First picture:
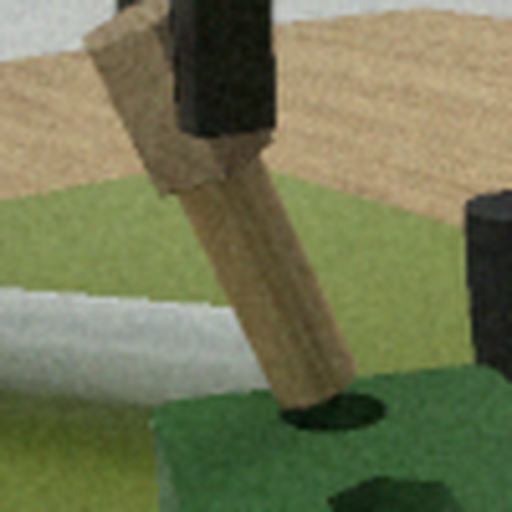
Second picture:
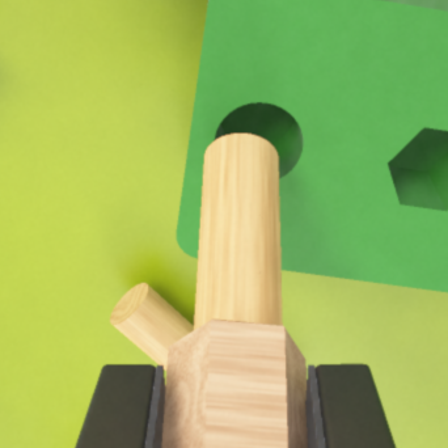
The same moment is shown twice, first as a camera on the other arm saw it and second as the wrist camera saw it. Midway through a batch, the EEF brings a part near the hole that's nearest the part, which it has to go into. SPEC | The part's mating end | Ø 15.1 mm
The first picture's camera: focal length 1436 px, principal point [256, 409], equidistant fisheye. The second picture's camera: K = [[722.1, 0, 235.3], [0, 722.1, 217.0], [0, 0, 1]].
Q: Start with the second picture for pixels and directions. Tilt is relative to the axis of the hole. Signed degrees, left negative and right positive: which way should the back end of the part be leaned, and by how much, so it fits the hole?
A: +1.6°
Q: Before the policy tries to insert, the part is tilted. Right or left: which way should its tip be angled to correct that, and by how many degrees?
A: Left, 1.6 degrees
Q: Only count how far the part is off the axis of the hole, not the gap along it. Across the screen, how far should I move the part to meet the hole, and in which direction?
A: 3.7 mm to the right
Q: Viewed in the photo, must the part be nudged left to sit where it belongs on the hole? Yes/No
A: No
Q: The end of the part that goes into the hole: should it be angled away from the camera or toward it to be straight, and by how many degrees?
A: Away from the camera, 21.3°
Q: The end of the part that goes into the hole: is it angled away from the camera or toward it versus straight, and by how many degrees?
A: Toward the camera, 21.3°
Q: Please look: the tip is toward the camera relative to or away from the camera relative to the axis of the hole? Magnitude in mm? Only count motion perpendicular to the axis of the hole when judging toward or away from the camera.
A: Away, 1.3 mm
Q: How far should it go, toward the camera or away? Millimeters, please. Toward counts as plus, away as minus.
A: +1.3 mm
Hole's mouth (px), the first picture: [333, 411]
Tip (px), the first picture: [316, 381]
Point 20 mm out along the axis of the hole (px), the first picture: [328, 299]
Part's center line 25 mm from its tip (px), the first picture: [257, 257]
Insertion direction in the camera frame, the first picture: [0.06, 0.93, 0.37]
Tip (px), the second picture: [241, 159]
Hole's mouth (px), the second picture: [258, 144]
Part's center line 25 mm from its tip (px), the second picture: [239, 260]
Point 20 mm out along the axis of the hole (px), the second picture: [261, 189]
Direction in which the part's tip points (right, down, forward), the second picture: [0.02, -0.78, 0.62]
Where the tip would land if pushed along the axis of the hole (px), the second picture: [241, 150]
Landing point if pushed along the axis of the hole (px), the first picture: [317, 405]
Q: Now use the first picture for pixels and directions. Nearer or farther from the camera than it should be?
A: farther
